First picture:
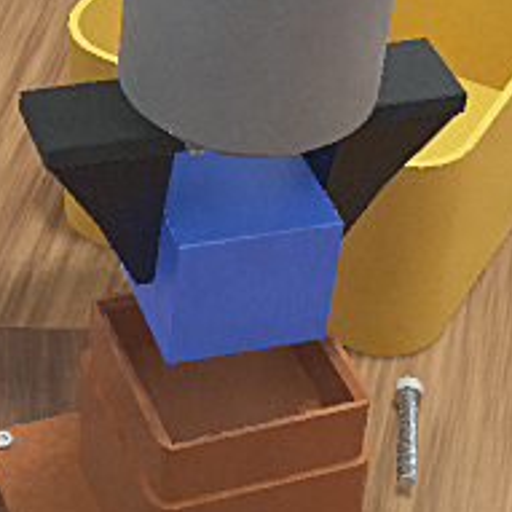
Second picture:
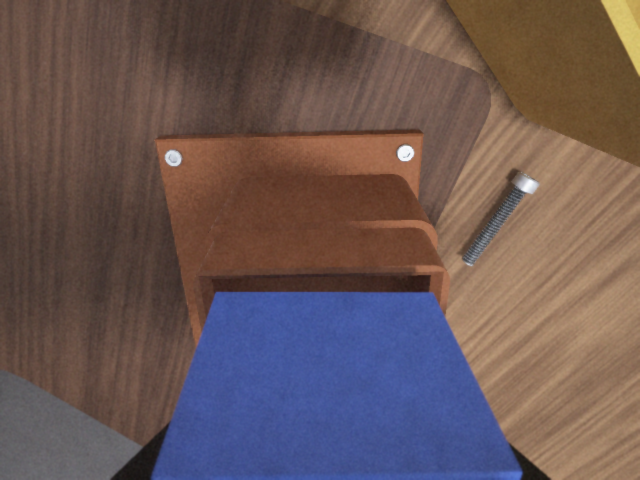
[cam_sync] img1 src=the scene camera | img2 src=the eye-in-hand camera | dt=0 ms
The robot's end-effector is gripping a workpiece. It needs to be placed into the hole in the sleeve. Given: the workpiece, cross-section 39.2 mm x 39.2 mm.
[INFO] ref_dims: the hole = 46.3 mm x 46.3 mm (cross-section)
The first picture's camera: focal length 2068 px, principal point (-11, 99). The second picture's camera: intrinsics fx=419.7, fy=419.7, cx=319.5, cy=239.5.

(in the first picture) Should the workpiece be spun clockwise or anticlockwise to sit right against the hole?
anticlockwise

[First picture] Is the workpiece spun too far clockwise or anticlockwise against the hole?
clockwise

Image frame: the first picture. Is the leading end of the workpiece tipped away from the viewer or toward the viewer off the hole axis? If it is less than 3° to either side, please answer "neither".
neither

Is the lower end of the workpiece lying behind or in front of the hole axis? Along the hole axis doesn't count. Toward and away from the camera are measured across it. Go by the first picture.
behind

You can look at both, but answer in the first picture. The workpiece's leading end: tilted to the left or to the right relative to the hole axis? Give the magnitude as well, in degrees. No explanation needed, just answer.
left, 2°
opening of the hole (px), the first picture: (227, 348)
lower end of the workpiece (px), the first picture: (218, 297)
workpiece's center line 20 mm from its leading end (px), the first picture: (226, 233)
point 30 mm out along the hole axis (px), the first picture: (236, 255)
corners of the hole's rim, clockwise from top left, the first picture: (104, 305), (278, 267), (356, 394), (172, 437)
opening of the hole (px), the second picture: (323, 367)
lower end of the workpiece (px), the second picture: (322, 373)
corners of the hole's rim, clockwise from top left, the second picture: (209, 284), (433, 280), (415, 434), (234, 437)
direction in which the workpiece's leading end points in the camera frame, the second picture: [-0.03, -0.44, 0.90]
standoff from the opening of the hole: 10.0 mm
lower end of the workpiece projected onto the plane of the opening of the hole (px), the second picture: (322, 340)
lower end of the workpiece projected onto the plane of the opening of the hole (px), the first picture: (215, 327)
